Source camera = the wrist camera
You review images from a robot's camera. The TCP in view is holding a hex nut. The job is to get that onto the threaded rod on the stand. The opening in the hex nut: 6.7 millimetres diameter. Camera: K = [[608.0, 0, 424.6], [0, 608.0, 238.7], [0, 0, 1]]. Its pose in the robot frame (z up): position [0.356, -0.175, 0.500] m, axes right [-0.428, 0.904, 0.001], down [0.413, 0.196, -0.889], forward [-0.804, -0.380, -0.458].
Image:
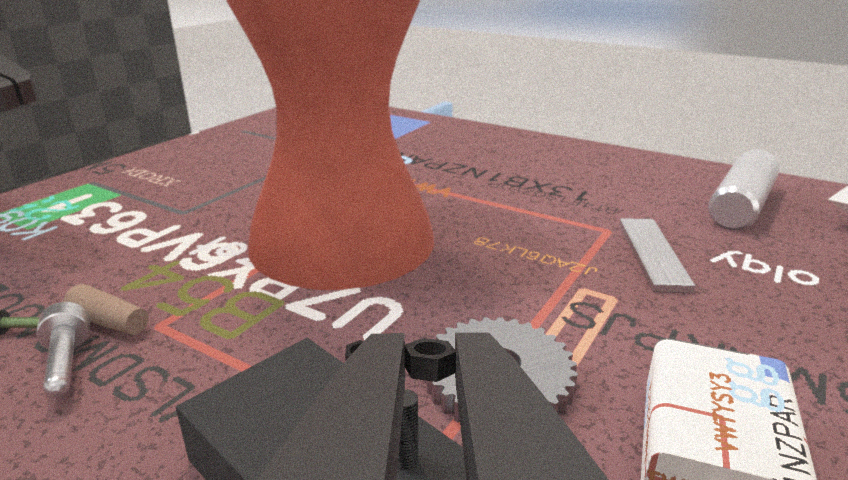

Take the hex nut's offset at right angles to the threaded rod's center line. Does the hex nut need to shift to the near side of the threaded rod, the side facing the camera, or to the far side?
far

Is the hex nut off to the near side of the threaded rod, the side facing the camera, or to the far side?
near

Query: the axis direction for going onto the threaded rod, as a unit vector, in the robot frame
[0.00, 0.00, -1.00]

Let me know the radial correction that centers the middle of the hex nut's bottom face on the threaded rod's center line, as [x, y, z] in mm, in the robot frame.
[-1.9, -6.9, 0.0]

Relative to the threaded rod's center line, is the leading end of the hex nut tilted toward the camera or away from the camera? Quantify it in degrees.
14° toward

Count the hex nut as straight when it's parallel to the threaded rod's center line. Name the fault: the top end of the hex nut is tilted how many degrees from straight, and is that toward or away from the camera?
14 degrees away from the camera

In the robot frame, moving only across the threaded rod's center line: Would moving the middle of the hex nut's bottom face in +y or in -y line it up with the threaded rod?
-y

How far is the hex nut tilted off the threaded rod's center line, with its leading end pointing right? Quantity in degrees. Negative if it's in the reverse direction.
-2

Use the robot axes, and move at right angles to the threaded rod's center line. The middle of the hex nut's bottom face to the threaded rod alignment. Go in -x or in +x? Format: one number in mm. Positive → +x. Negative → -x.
-1.9

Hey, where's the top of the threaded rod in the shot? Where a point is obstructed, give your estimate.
(405, 397)

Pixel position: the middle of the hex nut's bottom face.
(429, 370)

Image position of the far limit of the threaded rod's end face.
(405, 388)

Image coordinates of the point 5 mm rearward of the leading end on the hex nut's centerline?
(430, 348)

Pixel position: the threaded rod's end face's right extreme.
(418, 397)

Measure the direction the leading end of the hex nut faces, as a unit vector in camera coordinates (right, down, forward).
[-0.02, 0.97, 0.23]

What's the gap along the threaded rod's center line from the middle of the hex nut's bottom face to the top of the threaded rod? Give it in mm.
11.4 mm

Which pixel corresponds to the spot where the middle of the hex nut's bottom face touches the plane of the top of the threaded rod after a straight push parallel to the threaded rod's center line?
(429, 412)

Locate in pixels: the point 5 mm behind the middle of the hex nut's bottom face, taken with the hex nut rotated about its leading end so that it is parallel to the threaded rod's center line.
(429, 351)

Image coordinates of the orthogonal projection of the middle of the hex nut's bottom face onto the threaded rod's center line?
(404, 356)

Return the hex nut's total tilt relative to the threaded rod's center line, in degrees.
14
